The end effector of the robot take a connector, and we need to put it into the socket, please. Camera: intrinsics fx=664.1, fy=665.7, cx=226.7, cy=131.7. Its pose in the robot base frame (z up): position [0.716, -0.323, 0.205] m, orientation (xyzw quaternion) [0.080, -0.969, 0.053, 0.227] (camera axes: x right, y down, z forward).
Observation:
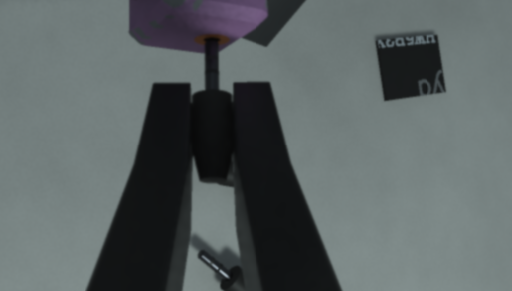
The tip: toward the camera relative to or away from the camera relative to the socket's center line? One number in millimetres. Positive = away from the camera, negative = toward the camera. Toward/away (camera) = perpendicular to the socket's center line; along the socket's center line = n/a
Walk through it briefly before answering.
Tip at (211, 41), socket at (211, 39)
Gap along the axis ≈ 0.6 mm
Pushed straight in, it lands at (211, 39)
Its miss has a component of 0.2 px toward the camera
Scale that way ≈ 1.33 px/mm
Offset = 0.2 / 1.33 = 0.2 mm
Answer: -0.2
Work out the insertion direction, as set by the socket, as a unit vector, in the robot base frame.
[0.11, -0.99, -0.11]
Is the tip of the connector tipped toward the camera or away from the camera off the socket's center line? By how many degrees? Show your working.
Tip at (211, 41)
30 mm back along its center line: (212, 161)
If it were straight, that would be at (212, 164)
The difference has a component of 1.9 px toward the camera
At about 0.61 px/mm, that's 1.9 / 0.61 = 3.1 mm
Its back end leans asin(3.1 / 30) = 6° that way, so its tip points away from the camera
Answer: 6° away
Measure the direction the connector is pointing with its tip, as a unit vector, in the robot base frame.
[0.06, -0.98, -0.20]
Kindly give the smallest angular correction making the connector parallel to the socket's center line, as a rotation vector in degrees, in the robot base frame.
[-5, -1, 3]
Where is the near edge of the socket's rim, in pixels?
(211, 36)
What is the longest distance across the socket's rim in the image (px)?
17
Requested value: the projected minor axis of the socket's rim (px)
6
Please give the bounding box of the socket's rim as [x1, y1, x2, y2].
[203, 36, 220, 42]
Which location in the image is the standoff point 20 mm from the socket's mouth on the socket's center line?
(212, 120)
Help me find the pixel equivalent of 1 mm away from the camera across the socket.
1.3
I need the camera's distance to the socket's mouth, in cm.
16.4 cm
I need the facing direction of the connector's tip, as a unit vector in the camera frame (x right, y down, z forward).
[-0.02, -0.96, 0.29]
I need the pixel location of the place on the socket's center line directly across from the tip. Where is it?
(211, 41)
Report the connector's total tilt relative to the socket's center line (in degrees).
6
